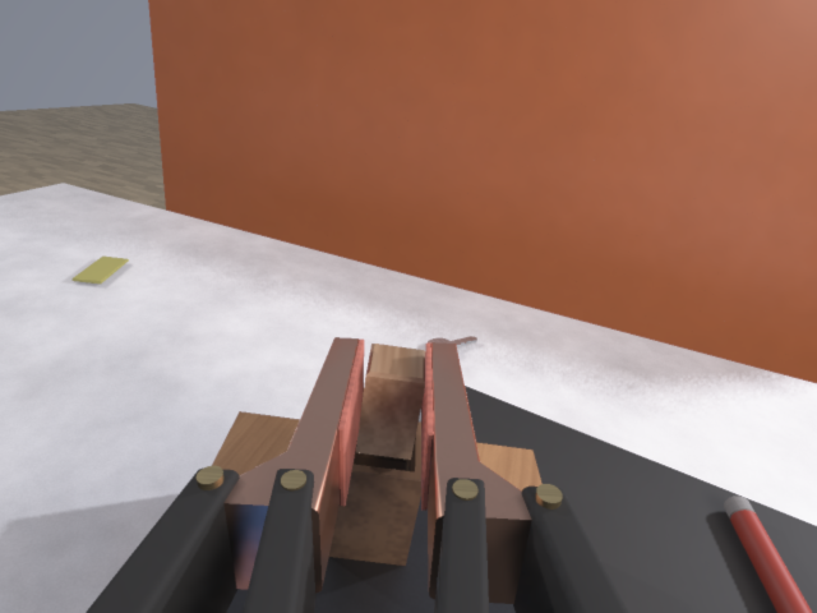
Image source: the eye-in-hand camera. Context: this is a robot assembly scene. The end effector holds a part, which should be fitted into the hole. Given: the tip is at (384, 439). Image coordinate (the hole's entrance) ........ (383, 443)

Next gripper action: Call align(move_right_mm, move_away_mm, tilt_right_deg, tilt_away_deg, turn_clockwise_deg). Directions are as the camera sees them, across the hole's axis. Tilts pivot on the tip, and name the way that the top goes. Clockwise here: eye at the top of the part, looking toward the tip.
align(-0.1, -0.1, 0, 0, 0)
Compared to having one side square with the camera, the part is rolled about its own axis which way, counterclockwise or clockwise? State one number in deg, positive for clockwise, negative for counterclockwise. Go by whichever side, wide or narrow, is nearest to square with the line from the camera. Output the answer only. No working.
-2
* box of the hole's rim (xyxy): [352, 421, 412, 468]
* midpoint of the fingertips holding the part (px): (393, 373)
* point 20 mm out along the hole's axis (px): (392, 392)
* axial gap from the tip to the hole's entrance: 1.8 mm
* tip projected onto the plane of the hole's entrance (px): (384, 443)
